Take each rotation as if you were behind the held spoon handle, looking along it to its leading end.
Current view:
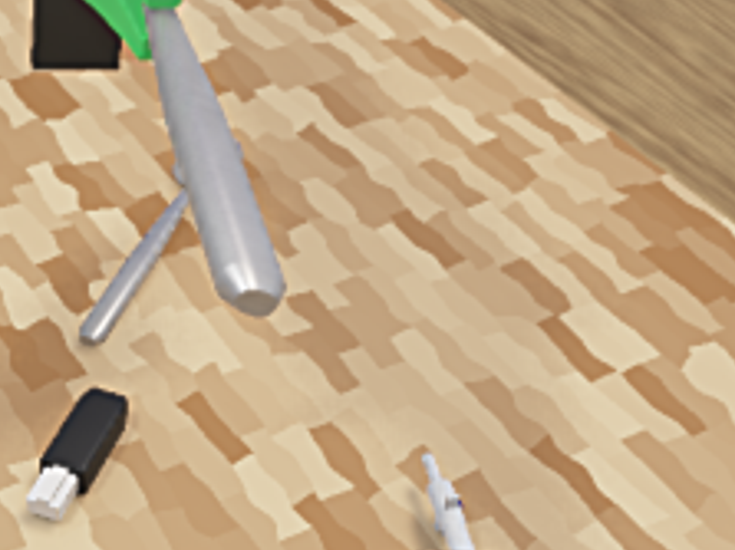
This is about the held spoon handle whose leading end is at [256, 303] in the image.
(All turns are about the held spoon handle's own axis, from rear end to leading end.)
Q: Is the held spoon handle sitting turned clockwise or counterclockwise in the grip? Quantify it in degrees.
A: counterclockwise, 23.0 degrees
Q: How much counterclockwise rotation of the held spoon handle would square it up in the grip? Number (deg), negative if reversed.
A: -23.0
